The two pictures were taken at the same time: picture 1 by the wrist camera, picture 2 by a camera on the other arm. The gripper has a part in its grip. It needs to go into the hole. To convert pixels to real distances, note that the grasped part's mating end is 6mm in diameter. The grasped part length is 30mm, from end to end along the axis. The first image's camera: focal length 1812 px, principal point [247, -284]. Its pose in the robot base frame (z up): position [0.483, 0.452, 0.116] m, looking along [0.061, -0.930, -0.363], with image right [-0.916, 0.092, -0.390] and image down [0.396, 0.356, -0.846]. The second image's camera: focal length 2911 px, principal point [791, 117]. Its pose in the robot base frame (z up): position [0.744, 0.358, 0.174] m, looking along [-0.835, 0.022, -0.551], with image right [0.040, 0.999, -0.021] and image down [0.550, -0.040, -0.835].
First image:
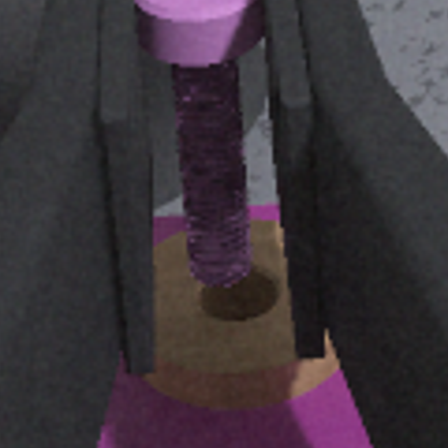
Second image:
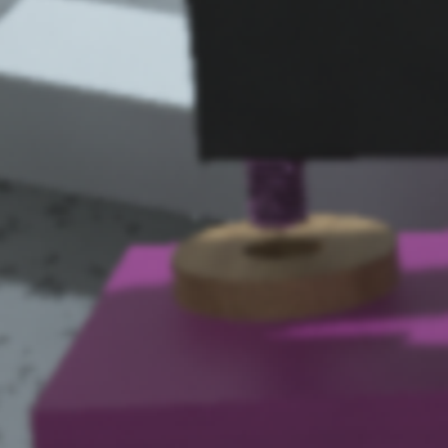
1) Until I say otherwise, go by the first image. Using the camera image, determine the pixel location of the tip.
[221, 267]

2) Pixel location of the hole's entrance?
[237, 291]

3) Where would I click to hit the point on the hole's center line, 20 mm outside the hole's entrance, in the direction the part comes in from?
[223, 106]

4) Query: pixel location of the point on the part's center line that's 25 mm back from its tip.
[201, 31]

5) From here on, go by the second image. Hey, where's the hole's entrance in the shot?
[285, 246]

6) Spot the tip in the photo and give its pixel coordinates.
[279, 222]

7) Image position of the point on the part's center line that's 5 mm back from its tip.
[275, 171]

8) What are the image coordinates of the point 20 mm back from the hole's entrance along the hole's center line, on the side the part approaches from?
[268, 43]

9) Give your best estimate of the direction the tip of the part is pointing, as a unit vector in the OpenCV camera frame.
[0.03, 0.97, 0.24]

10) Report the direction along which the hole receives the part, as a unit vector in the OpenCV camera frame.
[0.04, 0.97, 0.24]

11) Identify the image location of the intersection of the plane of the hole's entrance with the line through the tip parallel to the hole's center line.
[281, 250]

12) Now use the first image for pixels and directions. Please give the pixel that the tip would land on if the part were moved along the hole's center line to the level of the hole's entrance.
[223, 292]

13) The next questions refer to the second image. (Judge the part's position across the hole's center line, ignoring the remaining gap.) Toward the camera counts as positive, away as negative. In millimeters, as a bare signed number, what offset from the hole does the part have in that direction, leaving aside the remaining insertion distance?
1

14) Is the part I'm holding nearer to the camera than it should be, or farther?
It's nearer than it should be.
